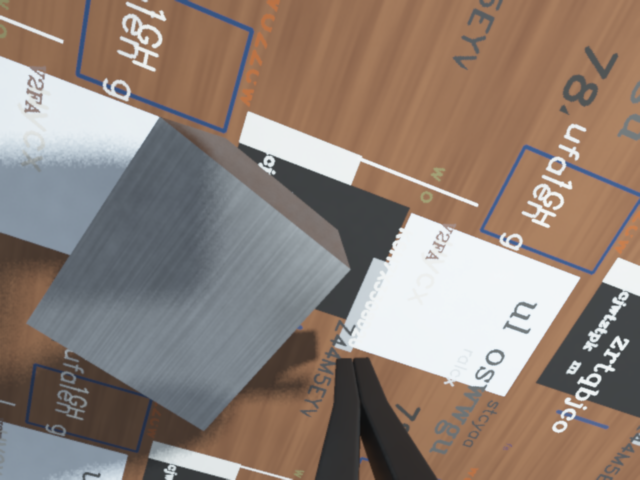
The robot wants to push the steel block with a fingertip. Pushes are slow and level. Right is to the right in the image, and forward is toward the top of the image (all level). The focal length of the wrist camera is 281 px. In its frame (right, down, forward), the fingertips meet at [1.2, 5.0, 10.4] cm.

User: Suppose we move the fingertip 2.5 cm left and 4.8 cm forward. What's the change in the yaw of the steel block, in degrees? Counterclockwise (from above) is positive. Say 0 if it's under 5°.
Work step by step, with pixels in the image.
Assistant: The push goes from [352, 375] to [281, 251].
In the image, it goes mostly up.
The center of mass is at [216, 266]. Projected to the push's height, it's at [211, 271].
The push's line passes right of the center of mass.
Pushing up, right of the center of mass, turns it counterclockwise.
Answer: 28

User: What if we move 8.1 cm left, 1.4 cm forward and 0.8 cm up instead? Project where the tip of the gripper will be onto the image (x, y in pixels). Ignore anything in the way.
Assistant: [110, 360]

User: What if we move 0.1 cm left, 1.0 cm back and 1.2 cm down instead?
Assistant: [346, 375]

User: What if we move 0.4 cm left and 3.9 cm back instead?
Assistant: [340, 457]

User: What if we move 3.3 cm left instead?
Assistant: [264, 376]
